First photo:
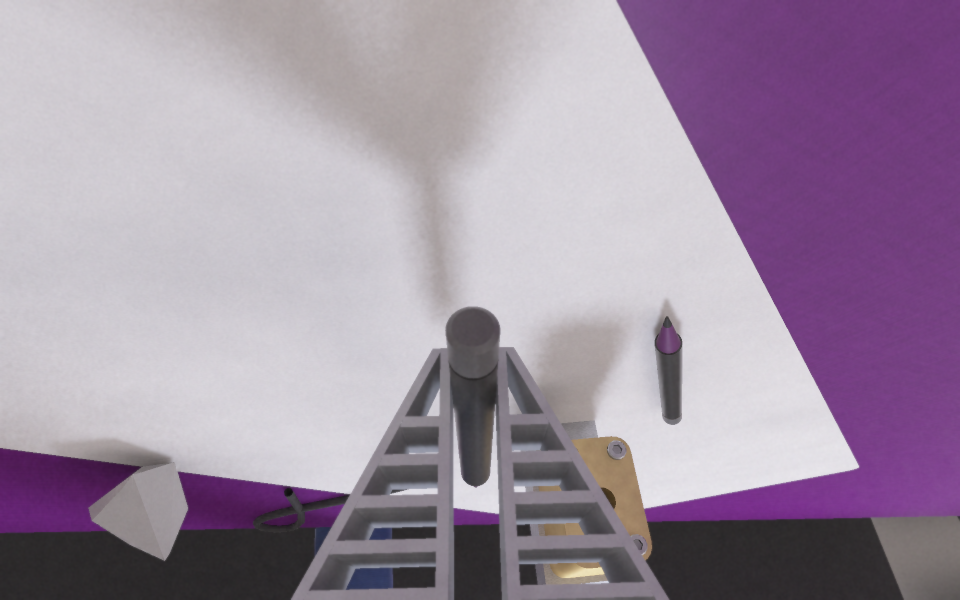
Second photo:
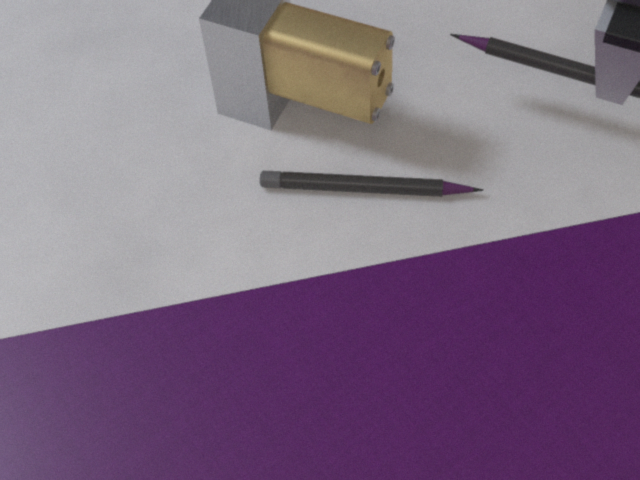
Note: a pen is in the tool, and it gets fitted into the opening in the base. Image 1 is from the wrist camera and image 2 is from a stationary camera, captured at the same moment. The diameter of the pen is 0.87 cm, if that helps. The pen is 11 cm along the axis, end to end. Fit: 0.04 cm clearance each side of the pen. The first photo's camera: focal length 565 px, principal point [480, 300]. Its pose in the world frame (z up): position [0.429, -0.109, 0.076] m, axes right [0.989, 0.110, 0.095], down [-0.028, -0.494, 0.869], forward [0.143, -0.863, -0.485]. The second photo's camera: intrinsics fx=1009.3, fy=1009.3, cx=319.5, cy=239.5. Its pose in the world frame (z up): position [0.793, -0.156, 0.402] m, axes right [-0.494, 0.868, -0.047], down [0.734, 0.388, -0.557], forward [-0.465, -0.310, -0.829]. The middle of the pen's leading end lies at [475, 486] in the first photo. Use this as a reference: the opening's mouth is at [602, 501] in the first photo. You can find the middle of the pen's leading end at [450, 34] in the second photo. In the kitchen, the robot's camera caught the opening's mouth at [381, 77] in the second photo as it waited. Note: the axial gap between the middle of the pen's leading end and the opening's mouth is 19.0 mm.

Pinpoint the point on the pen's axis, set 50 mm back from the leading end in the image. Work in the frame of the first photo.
[475, 440]
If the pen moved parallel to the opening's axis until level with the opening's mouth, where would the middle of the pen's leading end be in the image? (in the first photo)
[475, 497]
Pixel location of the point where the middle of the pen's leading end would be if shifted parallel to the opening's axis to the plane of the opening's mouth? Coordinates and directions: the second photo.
[414, 24]
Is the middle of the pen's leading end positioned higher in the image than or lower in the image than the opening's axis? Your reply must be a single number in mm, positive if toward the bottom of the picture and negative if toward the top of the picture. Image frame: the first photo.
-1.2
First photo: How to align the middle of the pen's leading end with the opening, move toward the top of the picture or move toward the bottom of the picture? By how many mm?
Down, 1.2 mm
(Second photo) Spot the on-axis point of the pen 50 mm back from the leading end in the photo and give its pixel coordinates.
[547, 62]
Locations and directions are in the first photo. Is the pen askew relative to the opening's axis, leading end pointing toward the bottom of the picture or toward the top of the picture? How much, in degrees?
Down, 1 degree
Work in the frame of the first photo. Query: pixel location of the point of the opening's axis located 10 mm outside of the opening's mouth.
[608, 495]
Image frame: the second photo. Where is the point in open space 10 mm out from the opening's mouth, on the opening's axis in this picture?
[400, 83]
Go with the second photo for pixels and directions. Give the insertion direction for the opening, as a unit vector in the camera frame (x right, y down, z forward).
[-0.91, -0.31, 0.26]
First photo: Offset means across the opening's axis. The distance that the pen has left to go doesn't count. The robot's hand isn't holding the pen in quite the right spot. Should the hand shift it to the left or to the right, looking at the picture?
It should shift it to the right.
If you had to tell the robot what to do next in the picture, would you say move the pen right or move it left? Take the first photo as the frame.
I'd say move it right.
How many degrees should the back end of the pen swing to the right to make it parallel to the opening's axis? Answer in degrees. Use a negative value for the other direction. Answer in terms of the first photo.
1
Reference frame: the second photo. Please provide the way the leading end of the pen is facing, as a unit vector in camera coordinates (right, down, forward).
[-0.92, -0.32, 0.24]
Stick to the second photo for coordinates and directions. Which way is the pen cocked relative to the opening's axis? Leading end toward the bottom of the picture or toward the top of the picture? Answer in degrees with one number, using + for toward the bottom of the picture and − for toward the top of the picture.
-1
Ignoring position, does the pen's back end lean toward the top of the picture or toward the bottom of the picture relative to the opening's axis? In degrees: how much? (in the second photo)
Down, 1 degree
